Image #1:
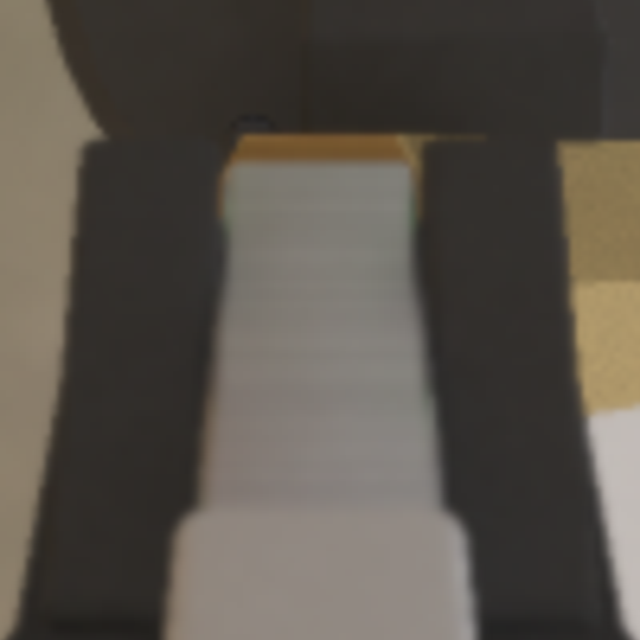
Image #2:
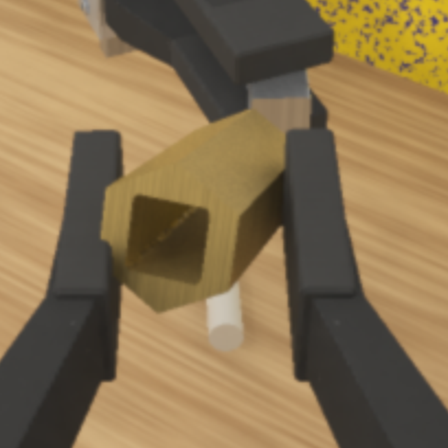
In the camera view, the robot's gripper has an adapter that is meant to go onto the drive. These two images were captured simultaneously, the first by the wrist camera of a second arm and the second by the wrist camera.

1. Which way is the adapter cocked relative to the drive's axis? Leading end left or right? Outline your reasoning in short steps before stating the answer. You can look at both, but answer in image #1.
Leading end at (319, 287)
30 mm back along its center line: (537, 274)
If it were straight, that would be at (319, 128)
The difference has a component of 216.9 px right
At about 15.81 px/mm, that's 216.9 / 15.81 = 13.7 mm
Its rear end leans asin(13.7 / 30) = 27° that way, so its leading end points left
Final answer: Left

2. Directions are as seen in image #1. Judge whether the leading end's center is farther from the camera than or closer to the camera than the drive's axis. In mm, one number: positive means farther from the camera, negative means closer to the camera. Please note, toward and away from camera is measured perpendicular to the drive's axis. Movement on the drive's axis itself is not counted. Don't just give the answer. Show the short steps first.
Image #1: leading end at (319, 287), drive at (319, 251)
Image #2: leading end at (245, 169), drive at (280, 121)
Let g be the gap along the axis, d the offset away from image #1's camera, and s the offset to the right in image #1
s ≈ 0.0 mm
In image #1 it looks -1.9 mm out along the axis: 0.33 g - 0.95 d = -1.9
In image #2 it looks 6.8 mm out along the axis: 0.63 g - 0.08 d - 0.77 s = 6.8
Solving: g = 11.6 mm, d = 6.0 mm
Final answer: +6.0

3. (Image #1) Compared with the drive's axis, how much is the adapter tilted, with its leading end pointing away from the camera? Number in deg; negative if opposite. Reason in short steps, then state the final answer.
Leading end at (319, 287)
30 mm back along its center line: (537, 274)
If it were straight, that would be at (319, 128)
The difference has a component of 123.5 px farther from the camera
At about 15.03 px/mm, that's 123.5 / 15.03 = 8.2 mm
Its rear end leans asin(8.2 / 30) = 16° that way, so its leading end points closer to the camera
Final answer: -16

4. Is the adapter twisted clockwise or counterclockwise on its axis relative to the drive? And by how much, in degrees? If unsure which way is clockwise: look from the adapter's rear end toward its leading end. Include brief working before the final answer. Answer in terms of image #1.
Across its leading end, its midline runs from (318, 441) to (320, 132)
Matched to the drive, that would run from (308, 440) to (329, 133)
So it's rolled about 4° clockwise
Final answer: Clockwise, 4°
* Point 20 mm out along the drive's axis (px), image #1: (319, 137)
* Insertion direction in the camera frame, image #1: [0.00, 0.31, -0.95]
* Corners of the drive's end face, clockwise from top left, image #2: (251, 98), (311, 98), (308, 143), (250, 144)
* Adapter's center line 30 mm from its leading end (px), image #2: (190, 218)
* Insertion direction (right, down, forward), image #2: [0.01, -0.65, 0.76]
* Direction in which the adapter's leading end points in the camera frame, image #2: [0.29, -0.21, 0.93]
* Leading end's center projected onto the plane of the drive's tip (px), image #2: (243, 121)
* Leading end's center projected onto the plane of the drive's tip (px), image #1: (319, 362)
